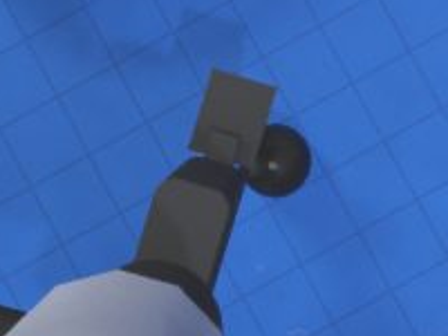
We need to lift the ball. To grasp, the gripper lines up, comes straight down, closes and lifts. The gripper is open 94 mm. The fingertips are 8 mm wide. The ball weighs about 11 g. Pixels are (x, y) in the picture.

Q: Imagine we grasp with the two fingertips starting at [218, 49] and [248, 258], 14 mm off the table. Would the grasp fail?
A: Yes
